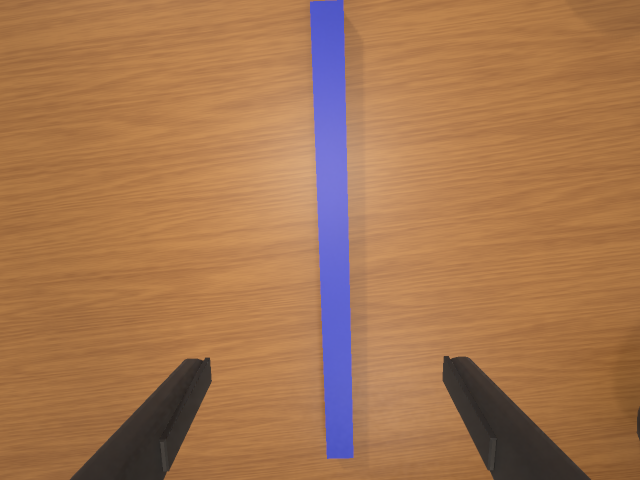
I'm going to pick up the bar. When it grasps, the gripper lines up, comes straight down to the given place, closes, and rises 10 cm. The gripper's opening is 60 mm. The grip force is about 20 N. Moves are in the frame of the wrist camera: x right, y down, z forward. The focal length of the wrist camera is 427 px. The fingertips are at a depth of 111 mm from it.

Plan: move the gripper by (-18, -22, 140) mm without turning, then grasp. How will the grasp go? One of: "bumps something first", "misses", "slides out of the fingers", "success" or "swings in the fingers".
bumps something first

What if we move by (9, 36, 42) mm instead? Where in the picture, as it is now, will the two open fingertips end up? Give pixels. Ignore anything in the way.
(266, 432) and (434, 432)

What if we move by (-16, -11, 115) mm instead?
(236, 282) and (350, 281)

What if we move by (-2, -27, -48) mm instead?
(114, 284) and (525, 280)
